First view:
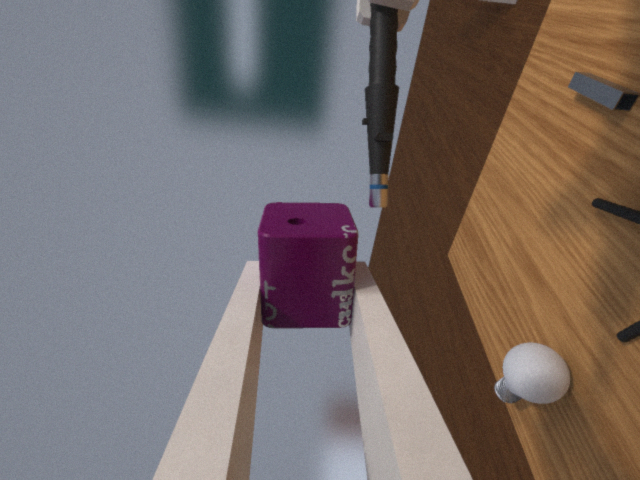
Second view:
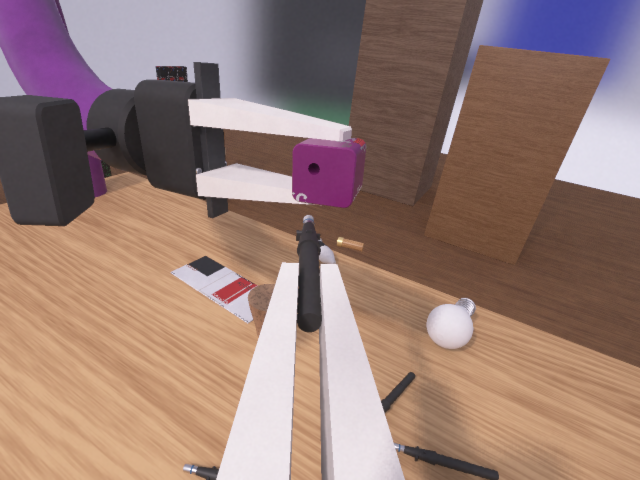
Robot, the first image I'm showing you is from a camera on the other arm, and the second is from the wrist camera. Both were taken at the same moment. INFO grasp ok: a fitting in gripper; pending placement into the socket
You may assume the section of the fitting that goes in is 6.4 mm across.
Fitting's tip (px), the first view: x=378, y=207
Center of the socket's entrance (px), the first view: x=296, y=221
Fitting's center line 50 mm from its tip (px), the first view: x=382, y=56
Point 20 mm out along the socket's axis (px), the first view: x=297, y=164
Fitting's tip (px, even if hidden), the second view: x=308, y=219
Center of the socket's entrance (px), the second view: x=313, y=169
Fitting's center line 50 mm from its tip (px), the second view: x=308, y=260
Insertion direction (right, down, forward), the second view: [0.27, -0.41, 0.87]
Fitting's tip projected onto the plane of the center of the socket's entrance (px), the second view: x=311, y=216
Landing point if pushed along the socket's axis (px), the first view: x=376, y=222
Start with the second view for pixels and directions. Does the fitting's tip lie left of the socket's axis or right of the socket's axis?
Left
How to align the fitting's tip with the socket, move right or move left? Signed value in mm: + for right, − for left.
2
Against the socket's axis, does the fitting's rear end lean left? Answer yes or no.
No
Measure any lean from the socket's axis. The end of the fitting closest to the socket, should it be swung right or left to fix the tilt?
It should be swung right.
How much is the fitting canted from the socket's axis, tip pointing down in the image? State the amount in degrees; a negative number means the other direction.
-1
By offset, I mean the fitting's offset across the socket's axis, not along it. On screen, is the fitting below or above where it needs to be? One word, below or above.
below
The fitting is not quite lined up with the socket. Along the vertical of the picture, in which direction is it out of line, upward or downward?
Downward
